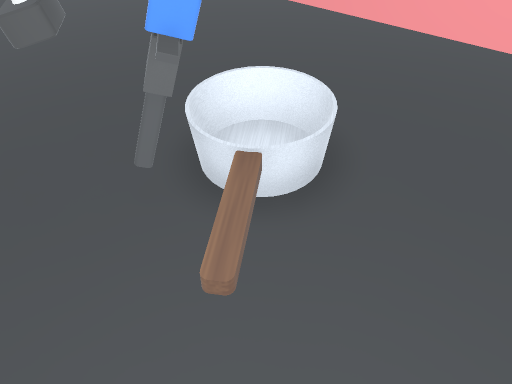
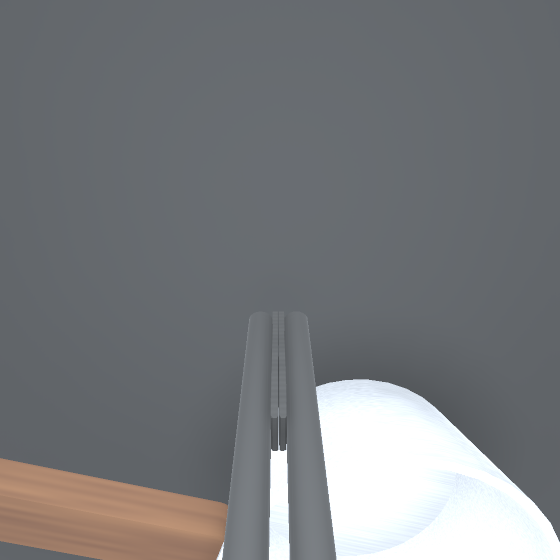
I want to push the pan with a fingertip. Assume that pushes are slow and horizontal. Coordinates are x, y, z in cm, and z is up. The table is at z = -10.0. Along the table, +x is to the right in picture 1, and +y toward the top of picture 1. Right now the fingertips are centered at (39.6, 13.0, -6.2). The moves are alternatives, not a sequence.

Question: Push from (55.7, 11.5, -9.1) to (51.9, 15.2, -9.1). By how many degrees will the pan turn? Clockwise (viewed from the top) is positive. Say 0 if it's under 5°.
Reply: 0

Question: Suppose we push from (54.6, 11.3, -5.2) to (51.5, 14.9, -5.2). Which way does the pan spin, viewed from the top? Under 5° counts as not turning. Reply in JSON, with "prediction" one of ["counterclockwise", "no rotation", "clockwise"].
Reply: {"prediction": "no rotation"}

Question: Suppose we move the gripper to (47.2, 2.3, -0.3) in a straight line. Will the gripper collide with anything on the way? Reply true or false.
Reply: false

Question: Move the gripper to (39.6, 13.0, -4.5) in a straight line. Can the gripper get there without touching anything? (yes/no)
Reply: yes

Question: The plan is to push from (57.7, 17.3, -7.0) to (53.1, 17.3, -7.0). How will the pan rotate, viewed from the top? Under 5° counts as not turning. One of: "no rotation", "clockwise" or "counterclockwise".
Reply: no rotation
